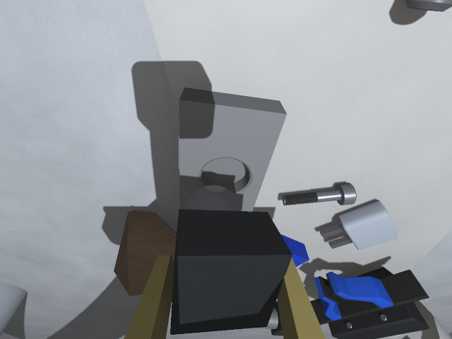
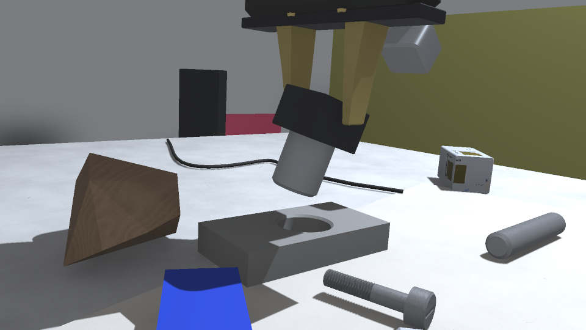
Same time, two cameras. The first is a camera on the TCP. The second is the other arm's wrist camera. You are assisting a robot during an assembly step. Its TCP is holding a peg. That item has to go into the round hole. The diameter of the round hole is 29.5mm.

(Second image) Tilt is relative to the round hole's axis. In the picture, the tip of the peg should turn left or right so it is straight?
right

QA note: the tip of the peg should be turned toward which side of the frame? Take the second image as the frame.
Right

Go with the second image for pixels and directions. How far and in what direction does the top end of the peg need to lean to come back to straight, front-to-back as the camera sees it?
6° toward the camera

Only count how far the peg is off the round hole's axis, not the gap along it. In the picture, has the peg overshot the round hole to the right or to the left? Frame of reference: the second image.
It has overshot to the left.

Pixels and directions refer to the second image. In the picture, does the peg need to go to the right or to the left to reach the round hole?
It needs to go to the right.

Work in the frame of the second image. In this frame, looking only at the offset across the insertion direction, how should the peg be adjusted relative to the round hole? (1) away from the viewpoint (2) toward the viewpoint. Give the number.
2
